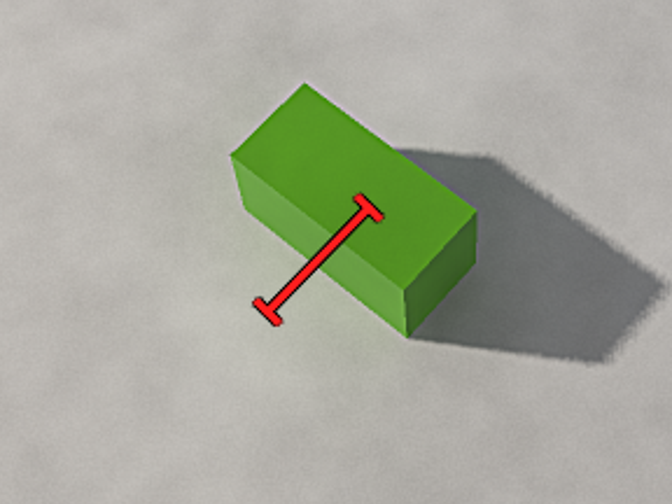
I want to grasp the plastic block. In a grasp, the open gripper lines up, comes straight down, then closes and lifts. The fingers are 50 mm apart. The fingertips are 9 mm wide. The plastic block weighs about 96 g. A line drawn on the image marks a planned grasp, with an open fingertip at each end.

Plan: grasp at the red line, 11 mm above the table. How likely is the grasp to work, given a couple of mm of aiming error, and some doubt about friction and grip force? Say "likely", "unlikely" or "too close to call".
unlikely
